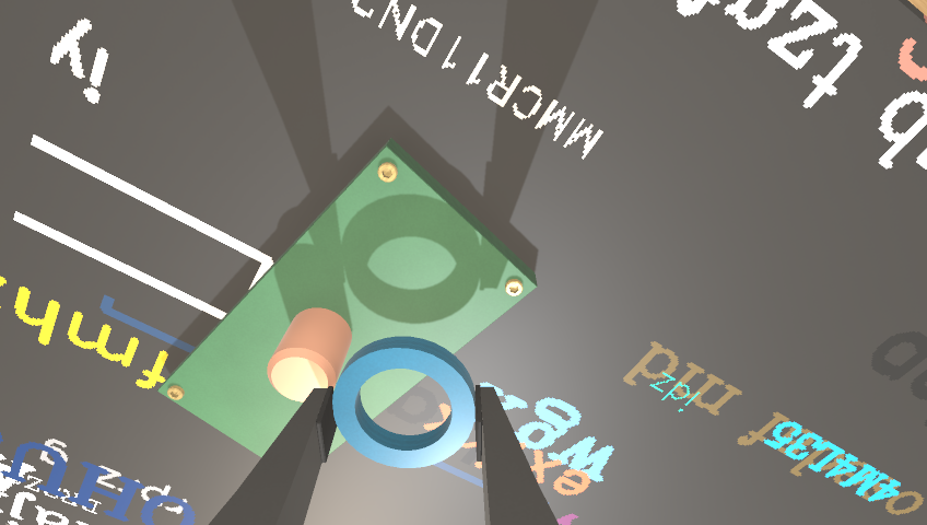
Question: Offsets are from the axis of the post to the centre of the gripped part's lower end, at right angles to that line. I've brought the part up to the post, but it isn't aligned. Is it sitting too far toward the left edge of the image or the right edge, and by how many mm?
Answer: The right edge, 32 mm
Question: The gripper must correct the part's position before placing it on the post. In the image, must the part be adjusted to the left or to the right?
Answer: To the left
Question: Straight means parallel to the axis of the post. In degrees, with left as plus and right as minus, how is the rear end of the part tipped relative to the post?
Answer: +3°
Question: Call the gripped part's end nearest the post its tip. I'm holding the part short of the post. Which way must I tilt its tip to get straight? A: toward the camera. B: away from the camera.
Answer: A
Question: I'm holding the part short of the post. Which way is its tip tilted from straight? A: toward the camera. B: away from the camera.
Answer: B
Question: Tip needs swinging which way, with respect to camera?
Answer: Toward the camera.
